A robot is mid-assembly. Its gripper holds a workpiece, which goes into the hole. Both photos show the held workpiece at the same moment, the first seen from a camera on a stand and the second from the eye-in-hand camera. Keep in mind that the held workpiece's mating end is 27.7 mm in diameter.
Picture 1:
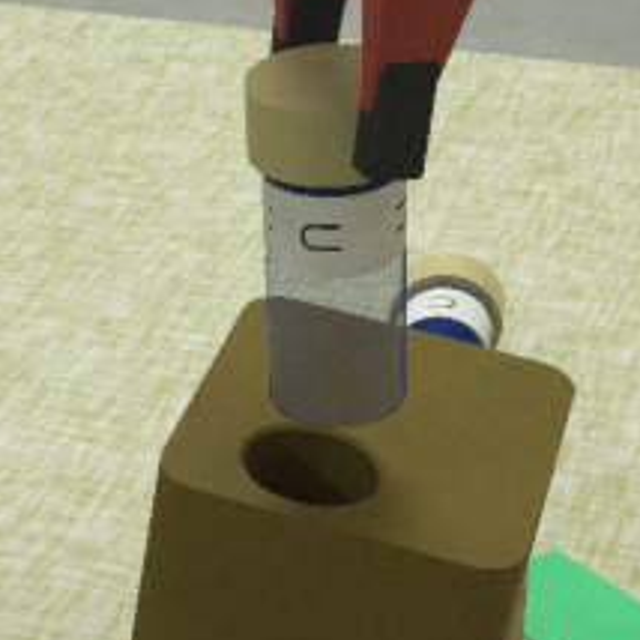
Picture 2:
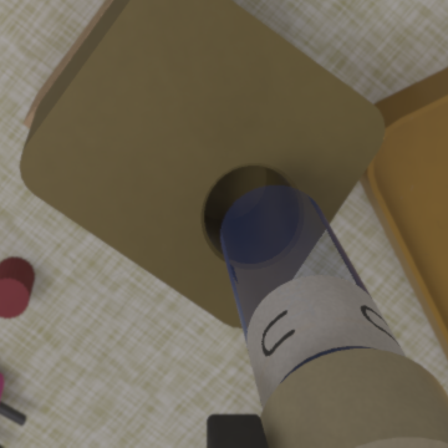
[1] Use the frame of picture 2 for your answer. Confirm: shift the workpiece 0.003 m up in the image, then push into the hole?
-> No. That move goes the wrong way. Tilt the workpiece's tail end 5° right and 10° up in the image, pivoting on its leading end. Move the workpiece 0.003 m down in the image. Then push it straight in.
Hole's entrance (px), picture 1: (311, 463)
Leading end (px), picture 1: (337, 396)
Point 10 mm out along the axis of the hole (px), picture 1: (319, 423)
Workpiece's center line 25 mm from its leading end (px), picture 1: (335, 289)
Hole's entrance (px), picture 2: (253, 216)
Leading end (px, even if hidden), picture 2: (272, 232)
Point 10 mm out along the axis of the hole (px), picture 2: (264, 231)
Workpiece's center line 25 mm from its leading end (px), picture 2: (300, 301)
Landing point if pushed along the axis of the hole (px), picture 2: (253, 206)
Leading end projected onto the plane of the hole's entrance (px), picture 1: (323, 462)
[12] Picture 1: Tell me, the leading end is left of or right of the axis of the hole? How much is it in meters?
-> 0.002 m right
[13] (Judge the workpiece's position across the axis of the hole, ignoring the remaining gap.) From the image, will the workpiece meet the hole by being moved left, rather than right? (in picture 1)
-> Yes
